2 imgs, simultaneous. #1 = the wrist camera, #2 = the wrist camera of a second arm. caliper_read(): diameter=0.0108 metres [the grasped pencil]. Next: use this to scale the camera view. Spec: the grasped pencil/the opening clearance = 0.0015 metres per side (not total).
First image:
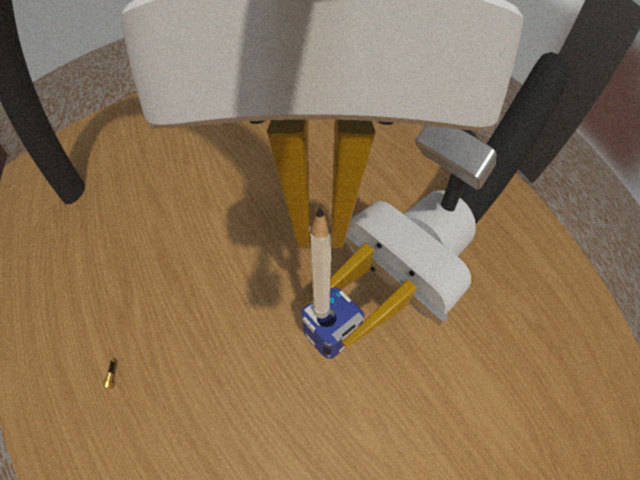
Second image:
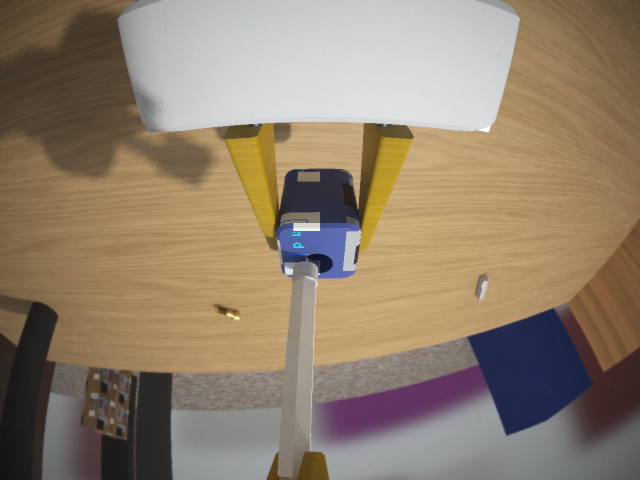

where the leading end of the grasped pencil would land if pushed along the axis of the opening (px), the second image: (305,264)
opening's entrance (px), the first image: (326,317)
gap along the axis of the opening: 1.8 mm
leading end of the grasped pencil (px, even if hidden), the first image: (321,311)
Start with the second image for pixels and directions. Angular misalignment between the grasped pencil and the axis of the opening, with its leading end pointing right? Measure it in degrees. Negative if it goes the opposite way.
1
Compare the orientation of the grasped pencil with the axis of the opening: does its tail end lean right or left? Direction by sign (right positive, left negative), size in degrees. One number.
-1
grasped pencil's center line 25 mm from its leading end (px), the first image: (321,294)
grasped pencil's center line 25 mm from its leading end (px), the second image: (302,318)
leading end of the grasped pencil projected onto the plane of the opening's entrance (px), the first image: (321,312)
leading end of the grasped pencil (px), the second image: (305,267)
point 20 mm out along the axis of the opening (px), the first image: (327,305)
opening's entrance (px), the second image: (317,264)
